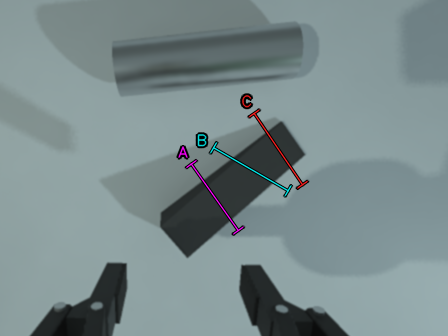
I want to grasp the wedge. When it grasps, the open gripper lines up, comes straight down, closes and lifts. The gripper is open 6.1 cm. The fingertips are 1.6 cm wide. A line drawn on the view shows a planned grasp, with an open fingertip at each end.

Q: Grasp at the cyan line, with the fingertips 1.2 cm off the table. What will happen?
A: It slips out of the fingers as they lift.
